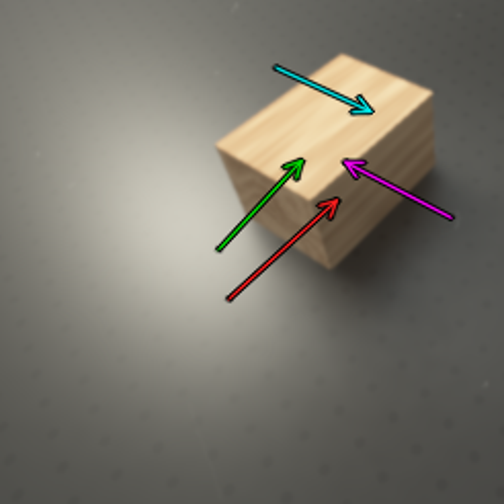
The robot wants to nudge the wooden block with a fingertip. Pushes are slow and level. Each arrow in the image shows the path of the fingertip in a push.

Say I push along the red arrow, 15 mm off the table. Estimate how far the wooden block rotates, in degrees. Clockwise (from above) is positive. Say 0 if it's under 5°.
-9
